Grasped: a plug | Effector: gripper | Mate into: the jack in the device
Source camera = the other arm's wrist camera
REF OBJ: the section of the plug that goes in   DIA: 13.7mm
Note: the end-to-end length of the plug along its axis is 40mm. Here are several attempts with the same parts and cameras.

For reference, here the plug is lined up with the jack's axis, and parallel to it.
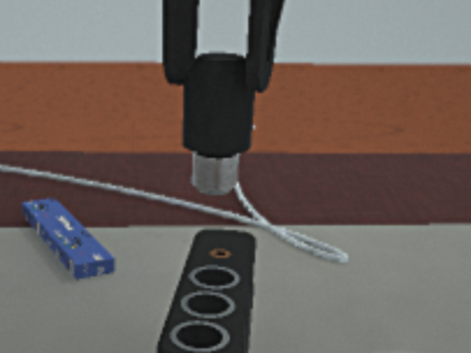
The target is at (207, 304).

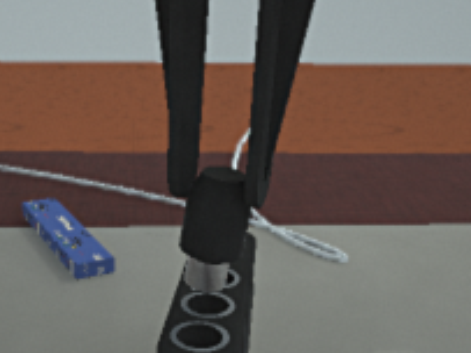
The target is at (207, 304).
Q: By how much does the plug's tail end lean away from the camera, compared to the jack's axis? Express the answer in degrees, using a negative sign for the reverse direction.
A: -2

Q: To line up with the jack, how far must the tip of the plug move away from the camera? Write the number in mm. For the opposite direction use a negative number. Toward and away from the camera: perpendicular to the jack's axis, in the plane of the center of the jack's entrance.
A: -1

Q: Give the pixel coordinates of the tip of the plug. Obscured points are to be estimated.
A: (203, 286)

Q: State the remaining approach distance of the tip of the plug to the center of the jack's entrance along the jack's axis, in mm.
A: 6 mm

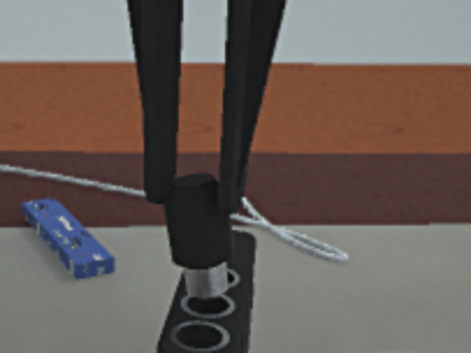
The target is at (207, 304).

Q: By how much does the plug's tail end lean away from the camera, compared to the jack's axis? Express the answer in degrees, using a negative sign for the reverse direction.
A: 3

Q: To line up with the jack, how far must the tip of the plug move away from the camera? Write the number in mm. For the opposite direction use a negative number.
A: -2

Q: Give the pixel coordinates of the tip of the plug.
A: (208, 294)

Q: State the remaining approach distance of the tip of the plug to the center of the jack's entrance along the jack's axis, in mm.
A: 3 mm

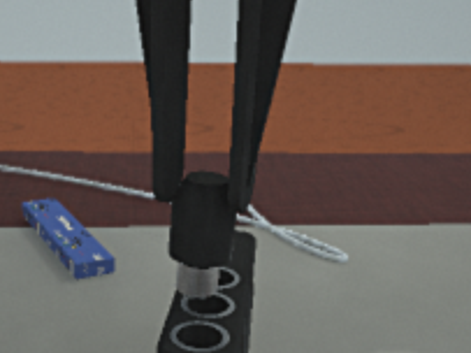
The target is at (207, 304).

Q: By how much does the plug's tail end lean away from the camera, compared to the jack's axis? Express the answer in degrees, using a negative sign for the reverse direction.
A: 1

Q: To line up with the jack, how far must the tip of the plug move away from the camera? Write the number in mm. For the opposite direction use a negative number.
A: -1

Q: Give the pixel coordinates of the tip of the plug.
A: (195, 292)

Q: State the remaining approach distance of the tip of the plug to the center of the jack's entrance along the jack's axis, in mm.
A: 4 mm

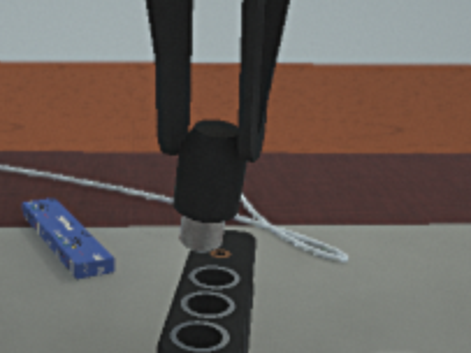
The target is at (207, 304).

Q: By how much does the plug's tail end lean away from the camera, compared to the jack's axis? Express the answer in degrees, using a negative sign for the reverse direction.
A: -7

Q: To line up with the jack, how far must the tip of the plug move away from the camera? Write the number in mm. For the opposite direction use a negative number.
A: -1

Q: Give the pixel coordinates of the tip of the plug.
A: (199, 244)

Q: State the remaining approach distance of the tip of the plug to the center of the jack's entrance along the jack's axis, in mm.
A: 21 mm

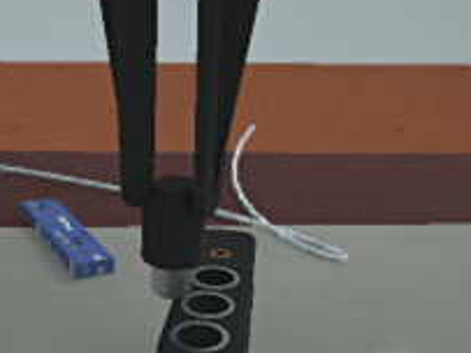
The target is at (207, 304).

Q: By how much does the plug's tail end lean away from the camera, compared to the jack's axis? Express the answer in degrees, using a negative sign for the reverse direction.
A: -3

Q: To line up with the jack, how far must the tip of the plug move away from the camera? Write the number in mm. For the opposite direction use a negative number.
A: -7

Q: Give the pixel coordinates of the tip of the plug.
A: (170, 292)

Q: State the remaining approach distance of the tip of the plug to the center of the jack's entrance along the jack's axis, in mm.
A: 0 mm

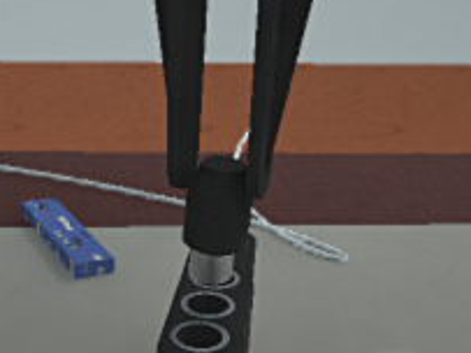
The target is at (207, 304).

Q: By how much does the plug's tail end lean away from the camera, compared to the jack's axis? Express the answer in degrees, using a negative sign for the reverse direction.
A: -3

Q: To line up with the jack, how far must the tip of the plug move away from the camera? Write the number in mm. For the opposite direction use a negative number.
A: 0

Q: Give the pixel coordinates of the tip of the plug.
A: (209, 278)

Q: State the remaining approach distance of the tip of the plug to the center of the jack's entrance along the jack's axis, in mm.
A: 9 mm

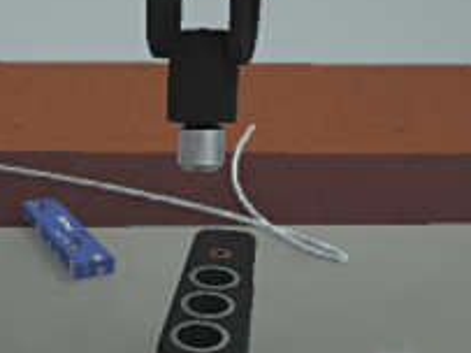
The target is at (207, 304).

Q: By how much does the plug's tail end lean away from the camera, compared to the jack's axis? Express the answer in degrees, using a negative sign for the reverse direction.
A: 12

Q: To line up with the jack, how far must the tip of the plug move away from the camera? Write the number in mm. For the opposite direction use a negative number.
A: 3

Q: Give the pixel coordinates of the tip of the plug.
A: (200, 170)

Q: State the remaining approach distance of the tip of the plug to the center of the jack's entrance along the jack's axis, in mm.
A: 47 mm
